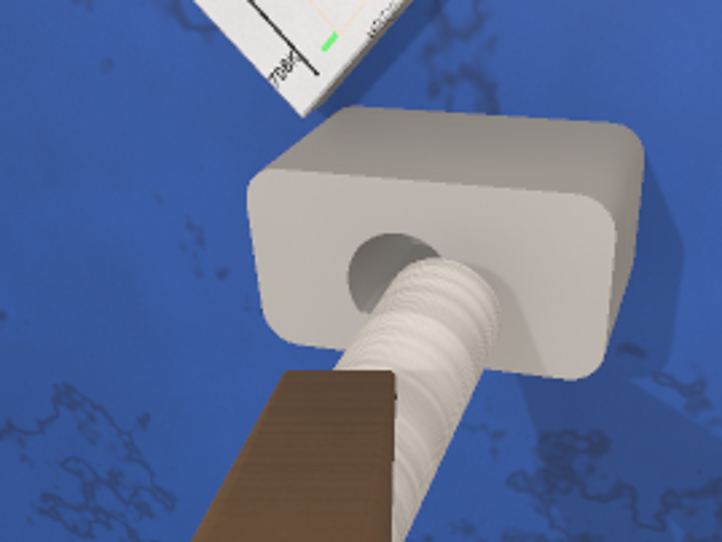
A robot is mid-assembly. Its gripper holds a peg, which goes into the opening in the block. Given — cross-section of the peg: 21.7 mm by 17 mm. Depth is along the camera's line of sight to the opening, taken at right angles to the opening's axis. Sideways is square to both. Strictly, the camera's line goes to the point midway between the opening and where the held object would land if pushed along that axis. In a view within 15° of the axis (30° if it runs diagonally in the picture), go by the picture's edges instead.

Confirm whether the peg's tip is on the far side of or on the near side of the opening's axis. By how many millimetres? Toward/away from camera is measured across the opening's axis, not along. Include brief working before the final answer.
Leading end at x=443, y=313, opening at x=401, y=287
Gap along the axis ≈ 8.7 mm
Pushed straight in, it lands at x=456, y=292
Its miss has a component of 28.1 px to the near side
Scale that way ≈ 4.57 px/mm
Offset = 28.1 / 4.57 = 6.1 mm
Answer: Near side, 6.1 mm

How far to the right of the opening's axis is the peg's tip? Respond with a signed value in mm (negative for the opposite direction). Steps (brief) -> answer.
Leading end at x=443, y=313, opening at x=401, y=287
Gap along the axis ≈ 8.7 mm
Pushed straight in, it lands at x=456, y=292
Its miss has a component of 48.5 px right
Scale that way ≈ 5.3 px/mm
Offset = 48.5 / 5.3 = 9.2 mm
Answer: 9.2

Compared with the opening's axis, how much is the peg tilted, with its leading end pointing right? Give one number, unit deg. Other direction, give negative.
-2

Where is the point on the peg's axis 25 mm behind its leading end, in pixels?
x=400, y=389

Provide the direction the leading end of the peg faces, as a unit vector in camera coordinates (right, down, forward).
[0.28, -0.63, 0.72]

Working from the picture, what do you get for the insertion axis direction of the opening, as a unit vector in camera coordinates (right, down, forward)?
[0.28, -0.59, 0.76]

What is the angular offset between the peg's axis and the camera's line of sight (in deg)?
34°

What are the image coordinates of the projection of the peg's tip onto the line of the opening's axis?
x=386, y=308
